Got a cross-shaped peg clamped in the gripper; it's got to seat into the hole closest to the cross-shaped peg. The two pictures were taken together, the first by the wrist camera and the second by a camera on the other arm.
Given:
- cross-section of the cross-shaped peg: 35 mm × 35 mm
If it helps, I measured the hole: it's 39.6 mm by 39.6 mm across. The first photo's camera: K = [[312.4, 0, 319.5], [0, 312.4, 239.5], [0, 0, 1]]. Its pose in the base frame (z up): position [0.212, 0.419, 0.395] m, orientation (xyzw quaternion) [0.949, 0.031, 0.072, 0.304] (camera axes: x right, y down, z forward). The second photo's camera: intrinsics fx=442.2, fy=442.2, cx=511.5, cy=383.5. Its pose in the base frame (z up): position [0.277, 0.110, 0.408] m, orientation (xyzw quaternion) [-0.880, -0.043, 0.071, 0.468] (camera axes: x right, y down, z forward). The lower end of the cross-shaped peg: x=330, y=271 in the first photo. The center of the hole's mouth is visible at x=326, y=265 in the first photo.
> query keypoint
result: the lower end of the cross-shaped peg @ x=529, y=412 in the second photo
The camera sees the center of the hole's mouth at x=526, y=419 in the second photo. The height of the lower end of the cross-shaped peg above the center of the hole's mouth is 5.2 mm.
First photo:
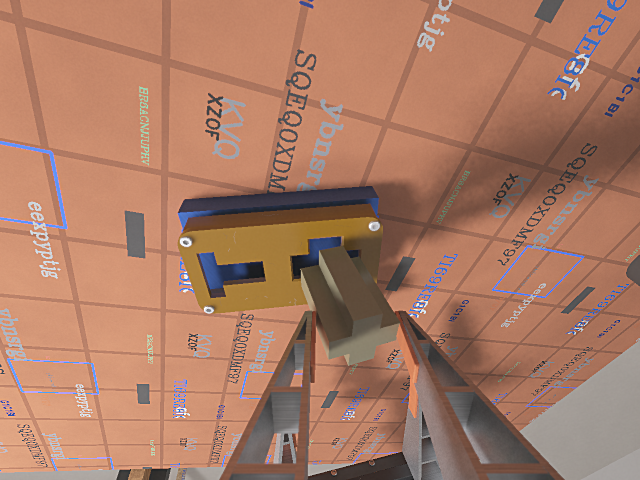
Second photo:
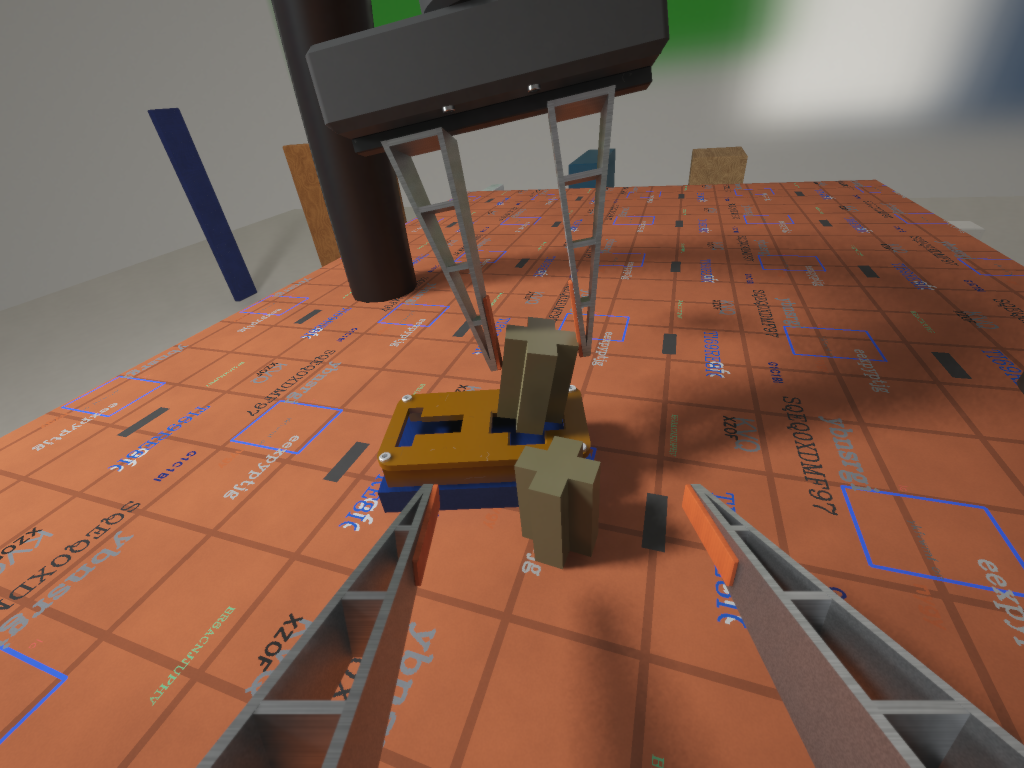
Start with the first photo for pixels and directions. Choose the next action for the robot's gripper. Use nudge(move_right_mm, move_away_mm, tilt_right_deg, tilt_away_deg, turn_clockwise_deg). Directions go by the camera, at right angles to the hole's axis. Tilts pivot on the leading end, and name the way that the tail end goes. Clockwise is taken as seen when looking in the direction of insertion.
nudge(-1.7, -0.2, -10, -4, -1)

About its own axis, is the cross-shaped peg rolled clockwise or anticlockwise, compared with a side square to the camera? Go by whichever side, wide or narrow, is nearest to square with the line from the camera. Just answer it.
Clockwise
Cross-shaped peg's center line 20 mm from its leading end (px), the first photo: x=342, y=296
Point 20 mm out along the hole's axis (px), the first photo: x=331, y=289
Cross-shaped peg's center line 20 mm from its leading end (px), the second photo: x=534, y=382
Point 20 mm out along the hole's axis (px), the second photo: x=524, y=390
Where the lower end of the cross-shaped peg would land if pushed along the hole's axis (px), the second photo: x=530, y=419
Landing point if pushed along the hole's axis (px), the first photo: x=329, y=265

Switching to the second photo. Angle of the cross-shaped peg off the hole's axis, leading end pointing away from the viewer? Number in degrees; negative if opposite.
3
